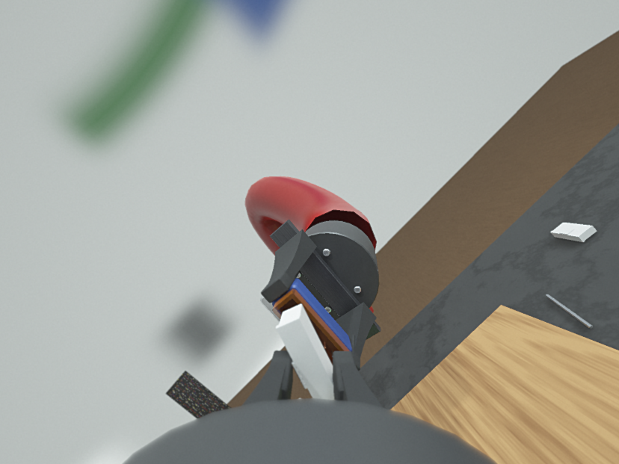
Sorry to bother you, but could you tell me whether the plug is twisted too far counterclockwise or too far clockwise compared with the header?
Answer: Clockwise
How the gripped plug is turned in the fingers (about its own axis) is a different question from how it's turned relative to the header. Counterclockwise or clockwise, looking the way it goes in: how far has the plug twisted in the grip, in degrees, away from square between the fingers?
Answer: counterclockwise, 25.7 degrees
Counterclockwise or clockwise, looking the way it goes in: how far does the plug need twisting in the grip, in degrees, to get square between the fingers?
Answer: clockwise, 25.7 degrees
